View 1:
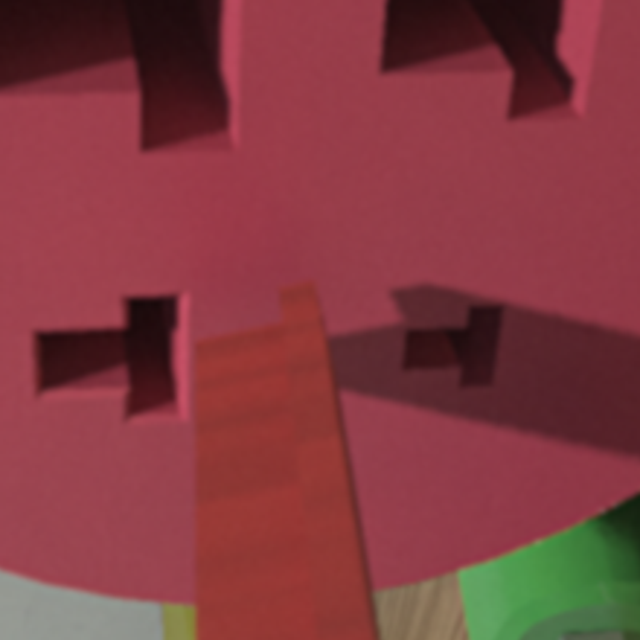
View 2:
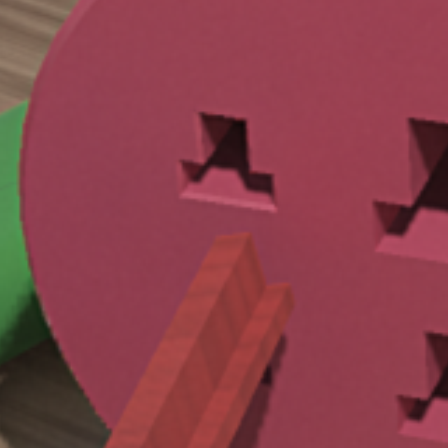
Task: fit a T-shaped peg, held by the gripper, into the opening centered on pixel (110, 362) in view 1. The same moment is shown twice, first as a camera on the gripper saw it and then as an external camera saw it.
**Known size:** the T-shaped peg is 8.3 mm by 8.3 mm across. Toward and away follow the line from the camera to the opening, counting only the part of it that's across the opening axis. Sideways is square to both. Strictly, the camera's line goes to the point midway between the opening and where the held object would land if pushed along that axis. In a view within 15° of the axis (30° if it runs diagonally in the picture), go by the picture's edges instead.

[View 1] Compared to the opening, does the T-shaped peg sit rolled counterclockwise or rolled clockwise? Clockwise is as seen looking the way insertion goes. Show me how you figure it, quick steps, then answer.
Across its tip, its midline runs from (201, 364) to (327, 338)
Matched to the opening, that would run from (199, 351) to (328, 351)
So it's rolled about 14° counterclockwise
Answer: Counterclockwise

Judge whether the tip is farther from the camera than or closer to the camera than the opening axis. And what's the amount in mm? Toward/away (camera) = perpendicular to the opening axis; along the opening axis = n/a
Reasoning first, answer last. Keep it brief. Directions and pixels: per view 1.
View 1: tip at (264, 351), opening at (110, 362)
View 2: tip at (245, 271), opening at (224, 159)
Let g be the gap along the axis, d the offset away from view 1's camera, and s the offset to the right in view 1
s ≈ 10.0 mm
In view 1 it looks 0.3 mm out along the axis: 0.54 g + 0.84 d - 0.07 s = 0.3
In view 2 it looks 7.8 mm across the axis (right is positive): -0.76 d + 0.65 s = 7.8
Solving: g = 4.5 mm, d = -1.7 mm
Answer: Closer, 1.7 mm

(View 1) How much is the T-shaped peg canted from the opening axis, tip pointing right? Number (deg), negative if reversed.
5

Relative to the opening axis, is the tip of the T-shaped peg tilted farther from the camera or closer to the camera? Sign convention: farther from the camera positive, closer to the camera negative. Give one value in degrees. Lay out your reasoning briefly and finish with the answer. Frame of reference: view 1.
If it were straight, the T-shaped peg would be seen about 33° from end-on
It's seen about 26° from end-on
Its rear end leans 33 - 26 = 7° closer to the camera, so its tip points farther from the camera
Answer: 7
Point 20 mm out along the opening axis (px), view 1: (130, 552)
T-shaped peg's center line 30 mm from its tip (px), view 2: (164, 431)
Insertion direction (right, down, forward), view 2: [0.35, -0.48, 0.80]
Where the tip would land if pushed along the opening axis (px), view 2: (260, 246)
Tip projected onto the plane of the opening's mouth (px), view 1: (255, 315)
